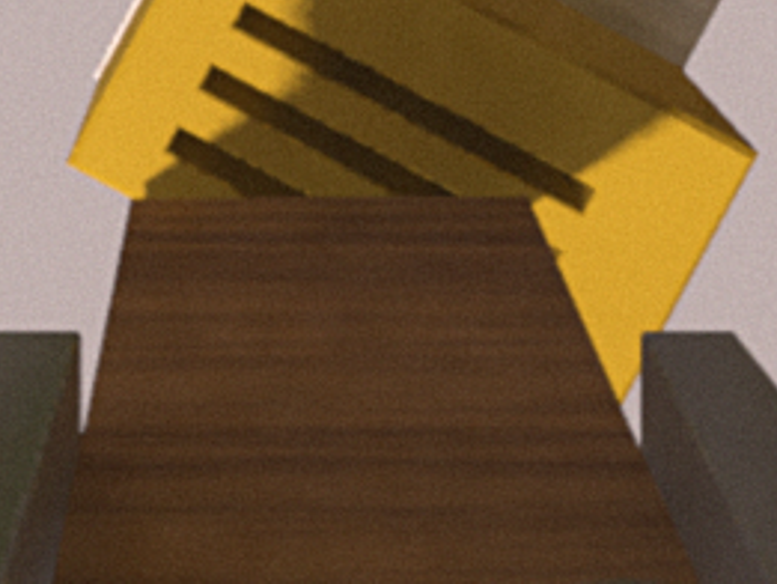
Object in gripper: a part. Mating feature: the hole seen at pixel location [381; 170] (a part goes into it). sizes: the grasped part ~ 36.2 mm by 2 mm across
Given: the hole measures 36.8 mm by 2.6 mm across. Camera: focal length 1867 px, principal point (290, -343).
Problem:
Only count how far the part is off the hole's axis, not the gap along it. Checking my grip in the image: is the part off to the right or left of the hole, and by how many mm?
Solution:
Left, 5.2 mm

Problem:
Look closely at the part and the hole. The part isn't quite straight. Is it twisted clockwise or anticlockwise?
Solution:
anticlockwise

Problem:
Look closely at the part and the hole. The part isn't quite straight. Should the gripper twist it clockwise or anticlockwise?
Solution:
clockwise

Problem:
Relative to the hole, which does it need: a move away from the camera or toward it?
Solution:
toward

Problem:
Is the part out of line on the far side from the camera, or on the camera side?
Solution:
On the far side from the camera, 2.0 mm.

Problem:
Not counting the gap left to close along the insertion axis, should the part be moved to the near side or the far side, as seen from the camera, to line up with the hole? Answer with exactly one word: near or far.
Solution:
near
